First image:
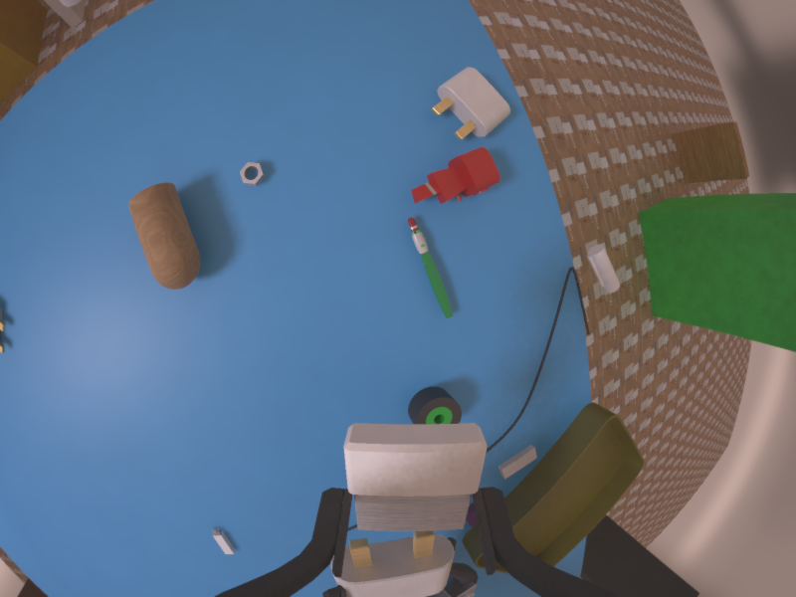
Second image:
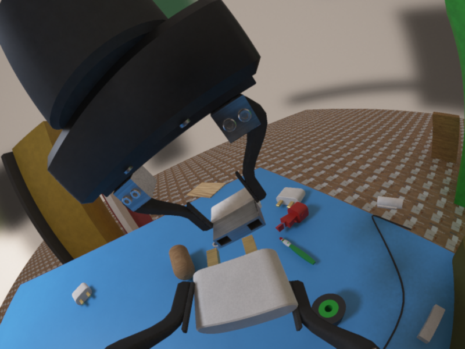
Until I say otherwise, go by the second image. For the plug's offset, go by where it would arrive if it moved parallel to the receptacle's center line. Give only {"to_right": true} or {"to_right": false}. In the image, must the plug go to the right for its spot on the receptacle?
{"to_right": true}
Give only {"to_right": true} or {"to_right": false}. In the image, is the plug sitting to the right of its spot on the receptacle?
{"to_right": false}
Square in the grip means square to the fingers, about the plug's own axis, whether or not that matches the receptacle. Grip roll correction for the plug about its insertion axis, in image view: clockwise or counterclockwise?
clockwise
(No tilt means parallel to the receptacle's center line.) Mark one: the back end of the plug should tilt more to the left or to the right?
left
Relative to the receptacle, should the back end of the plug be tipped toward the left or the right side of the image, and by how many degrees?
Toward the left side, 4.4 degrees
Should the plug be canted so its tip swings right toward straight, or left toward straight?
Right
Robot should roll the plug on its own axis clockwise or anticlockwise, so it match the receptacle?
anticlockwise
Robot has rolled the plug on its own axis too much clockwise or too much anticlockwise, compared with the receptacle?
clockwise
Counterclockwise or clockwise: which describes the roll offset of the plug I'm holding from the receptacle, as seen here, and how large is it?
Clockwise, 12.0°.
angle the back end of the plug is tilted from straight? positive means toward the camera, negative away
-4.3°
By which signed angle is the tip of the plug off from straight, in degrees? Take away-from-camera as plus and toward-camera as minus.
-4.3°
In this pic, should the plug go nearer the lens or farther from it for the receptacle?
Nearer
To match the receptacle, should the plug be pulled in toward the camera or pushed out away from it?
Pulled in
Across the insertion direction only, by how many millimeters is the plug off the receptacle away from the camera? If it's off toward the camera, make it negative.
+0.9 mm
